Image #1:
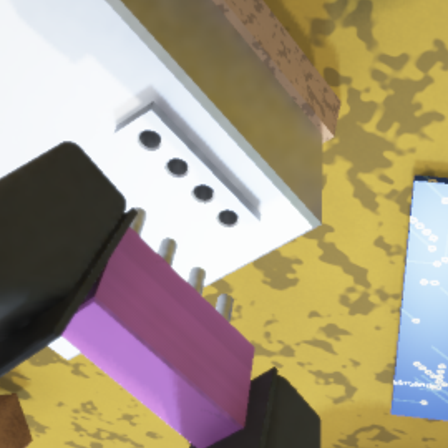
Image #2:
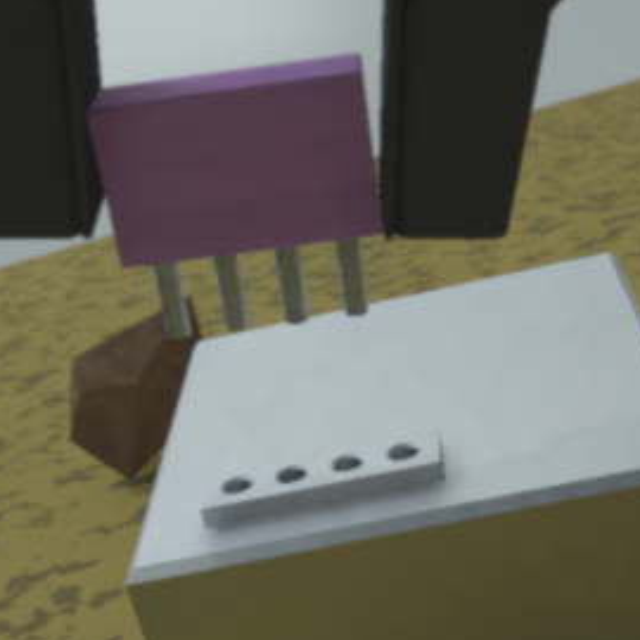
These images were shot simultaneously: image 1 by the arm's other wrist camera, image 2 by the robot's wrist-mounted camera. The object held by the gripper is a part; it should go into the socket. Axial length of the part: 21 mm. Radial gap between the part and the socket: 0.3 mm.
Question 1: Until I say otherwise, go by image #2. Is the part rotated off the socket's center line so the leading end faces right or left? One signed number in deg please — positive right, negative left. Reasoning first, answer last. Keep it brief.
Leading end at (267, 323)
20 mm back along its center line: (228, 94)
If it were straight, that would be at (202, 96)
The difference has a component of 24.8 px right
At about 12.7 px/mm, that's 24.8 / 12.7 = 2.0 mm
Its rear end leans asin(2.0 / 20) = 6° that way, so its leading end points left
=> -6
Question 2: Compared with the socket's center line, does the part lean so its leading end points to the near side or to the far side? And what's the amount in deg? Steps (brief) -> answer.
If it were straight, the part would be seen about 69° from end-on
It's seen about 65° from end-on
Its rear end leans 69 - 65 = 4° to the near side, so its leading end points to the far side
=> Far side, 4°
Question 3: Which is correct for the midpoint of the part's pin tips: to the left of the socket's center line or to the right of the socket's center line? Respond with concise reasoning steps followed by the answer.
Leading end at (267, 323), socket at (319, 468)
Gap along the axis ≈ 14.8 mm
Pushed straight in, it lands at (310, 472)
Its miss has a component of 10.1 px left
Scale that way ≈ 11.26 px/mm
Offset = 10.1 / 11.26 = 0.9 mm
=> Left
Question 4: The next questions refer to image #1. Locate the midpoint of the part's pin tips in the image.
(183, 258)
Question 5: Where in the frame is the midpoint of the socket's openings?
(190, 181)
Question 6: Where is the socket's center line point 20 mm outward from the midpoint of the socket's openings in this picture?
(170, 286)
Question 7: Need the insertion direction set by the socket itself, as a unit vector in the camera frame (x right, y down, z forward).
[-0.03, -0.71, 0.71]
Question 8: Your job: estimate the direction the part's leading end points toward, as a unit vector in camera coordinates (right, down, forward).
[-0.02, -0.62, 0.79]
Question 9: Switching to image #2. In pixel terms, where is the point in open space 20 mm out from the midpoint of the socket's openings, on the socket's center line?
(261, 262)
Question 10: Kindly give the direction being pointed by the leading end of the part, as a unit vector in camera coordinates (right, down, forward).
[0.14, 0.89, 0.44]
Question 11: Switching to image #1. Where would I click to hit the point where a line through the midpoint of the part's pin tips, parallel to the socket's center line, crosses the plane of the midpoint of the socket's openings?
(197, 183)
